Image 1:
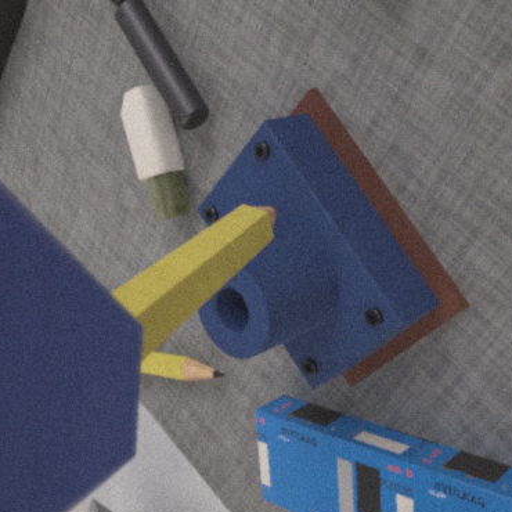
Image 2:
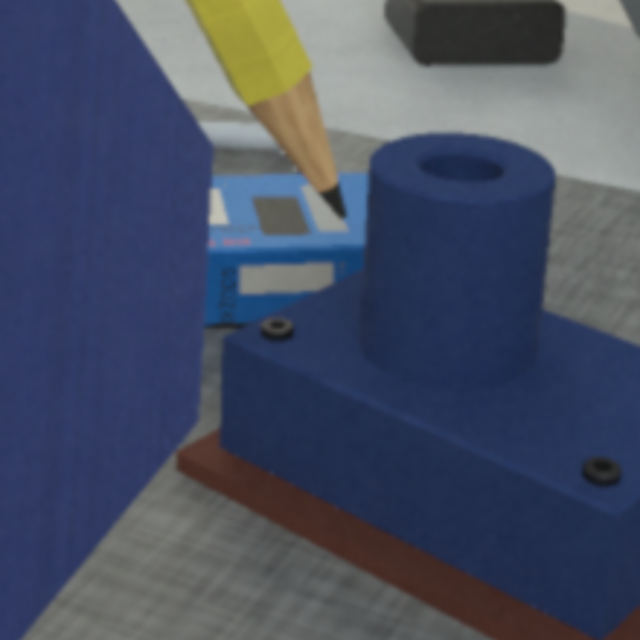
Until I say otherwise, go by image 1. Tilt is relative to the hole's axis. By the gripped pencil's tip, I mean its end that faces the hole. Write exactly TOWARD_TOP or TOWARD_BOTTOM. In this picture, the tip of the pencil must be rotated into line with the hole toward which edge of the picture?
TOWARD_BOTTOM
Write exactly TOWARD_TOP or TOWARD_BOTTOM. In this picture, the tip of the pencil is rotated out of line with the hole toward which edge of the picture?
TOWARD_TOP
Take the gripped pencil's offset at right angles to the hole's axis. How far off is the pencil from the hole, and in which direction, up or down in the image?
18.4 mm up
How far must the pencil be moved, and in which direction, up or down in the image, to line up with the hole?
18.4 mm down
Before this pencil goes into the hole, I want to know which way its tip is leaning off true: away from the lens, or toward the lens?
Away from the lens
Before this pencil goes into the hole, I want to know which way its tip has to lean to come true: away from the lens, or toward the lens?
Toward the lens
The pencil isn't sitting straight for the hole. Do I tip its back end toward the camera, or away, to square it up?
Away
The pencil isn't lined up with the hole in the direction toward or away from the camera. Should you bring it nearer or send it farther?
Farther
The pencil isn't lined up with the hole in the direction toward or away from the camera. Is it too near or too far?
Too near
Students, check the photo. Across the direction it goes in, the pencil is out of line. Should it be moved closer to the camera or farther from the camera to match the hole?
Farther
